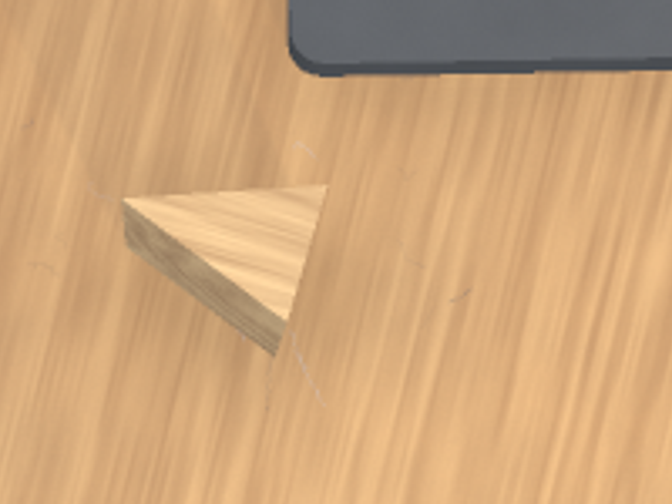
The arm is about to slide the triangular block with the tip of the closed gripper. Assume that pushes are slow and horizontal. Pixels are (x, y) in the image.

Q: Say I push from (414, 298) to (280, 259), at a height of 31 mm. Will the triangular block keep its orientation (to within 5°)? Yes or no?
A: Yes
